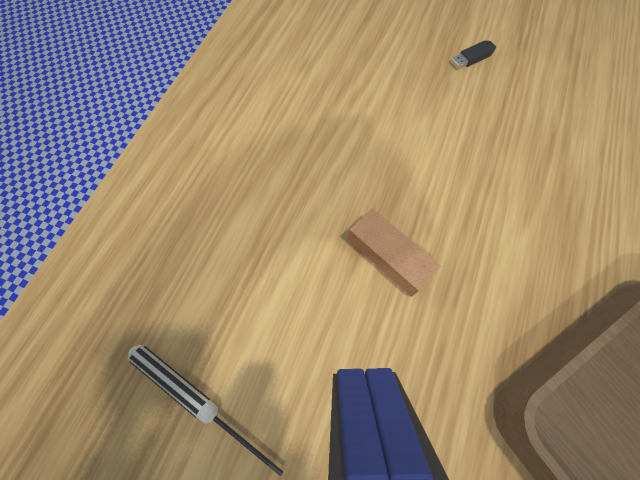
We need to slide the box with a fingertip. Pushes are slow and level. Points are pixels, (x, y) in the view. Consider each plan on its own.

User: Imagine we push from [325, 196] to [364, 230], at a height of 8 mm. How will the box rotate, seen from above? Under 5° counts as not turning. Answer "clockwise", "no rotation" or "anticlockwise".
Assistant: no rotation

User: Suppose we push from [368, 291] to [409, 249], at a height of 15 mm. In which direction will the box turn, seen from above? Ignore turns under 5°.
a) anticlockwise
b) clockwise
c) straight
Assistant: a

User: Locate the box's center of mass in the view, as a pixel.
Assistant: [391, 252]

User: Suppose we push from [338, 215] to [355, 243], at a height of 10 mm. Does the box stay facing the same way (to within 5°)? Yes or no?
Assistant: No

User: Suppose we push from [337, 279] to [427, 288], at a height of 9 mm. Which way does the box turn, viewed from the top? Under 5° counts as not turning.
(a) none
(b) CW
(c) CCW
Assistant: c

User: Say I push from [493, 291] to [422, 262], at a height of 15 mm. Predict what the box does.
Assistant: It slides along with almost no turn.

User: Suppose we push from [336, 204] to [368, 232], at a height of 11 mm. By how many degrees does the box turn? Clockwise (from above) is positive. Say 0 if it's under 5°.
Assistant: 0

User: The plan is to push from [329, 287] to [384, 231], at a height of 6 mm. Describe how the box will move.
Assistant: It slides, and turns clockwise by about 45° (seen from above).

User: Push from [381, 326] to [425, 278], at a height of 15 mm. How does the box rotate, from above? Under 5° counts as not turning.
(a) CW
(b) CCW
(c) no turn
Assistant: b

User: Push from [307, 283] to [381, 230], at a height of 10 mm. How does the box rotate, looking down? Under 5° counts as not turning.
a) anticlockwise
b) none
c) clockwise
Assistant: c

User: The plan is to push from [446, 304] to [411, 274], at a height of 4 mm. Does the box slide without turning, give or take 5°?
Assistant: Yes

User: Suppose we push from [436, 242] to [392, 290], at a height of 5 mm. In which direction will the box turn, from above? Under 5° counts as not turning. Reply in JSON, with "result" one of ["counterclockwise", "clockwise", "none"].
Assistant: {"result": "clockwise"}

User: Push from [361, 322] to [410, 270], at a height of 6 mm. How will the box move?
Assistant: It slides, and turns counterclockwise by about 30° (seen from above).

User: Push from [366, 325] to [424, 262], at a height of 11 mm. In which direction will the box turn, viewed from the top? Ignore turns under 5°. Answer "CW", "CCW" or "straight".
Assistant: CCW
